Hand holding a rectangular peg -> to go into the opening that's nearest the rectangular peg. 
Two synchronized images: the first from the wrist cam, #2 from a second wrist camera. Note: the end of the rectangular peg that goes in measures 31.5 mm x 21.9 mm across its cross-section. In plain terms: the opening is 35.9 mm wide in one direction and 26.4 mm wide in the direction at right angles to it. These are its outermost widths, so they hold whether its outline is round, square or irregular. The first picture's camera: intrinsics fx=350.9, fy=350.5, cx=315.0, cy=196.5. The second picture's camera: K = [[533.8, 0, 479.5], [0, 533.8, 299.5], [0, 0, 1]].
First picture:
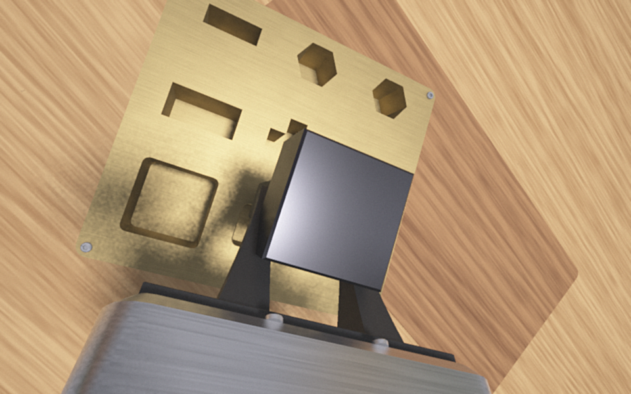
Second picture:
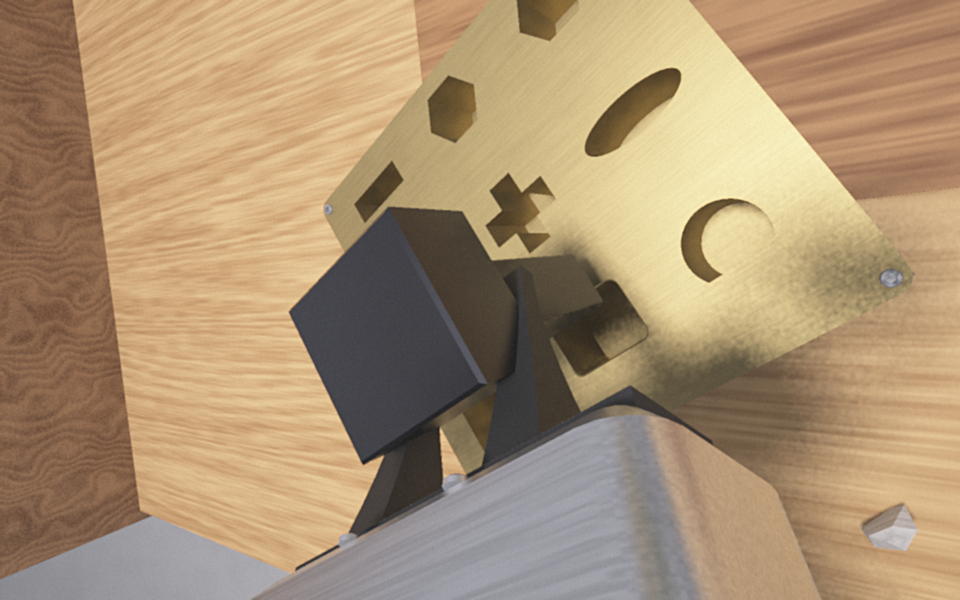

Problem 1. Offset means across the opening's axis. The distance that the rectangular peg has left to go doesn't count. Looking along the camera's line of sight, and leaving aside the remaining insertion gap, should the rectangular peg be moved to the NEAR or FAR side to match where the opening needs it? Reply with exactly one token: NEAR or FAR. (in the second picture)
NEAR
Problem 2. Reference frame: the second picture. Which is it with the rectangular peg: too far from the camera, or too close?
Too far from the camera, 4 mm.
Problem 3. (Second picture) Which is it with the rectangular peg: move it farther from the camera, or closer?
Move it closer to the camera, 4 mm.
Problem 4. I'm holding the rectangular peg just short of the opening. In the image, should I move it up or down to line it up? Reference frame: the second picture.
down
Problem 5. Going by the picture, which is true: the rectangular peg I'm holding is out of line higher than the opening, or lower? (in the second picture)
higher
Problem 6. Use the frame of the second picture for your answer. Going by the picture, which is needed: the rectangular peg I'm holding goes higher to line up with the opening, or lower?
lower
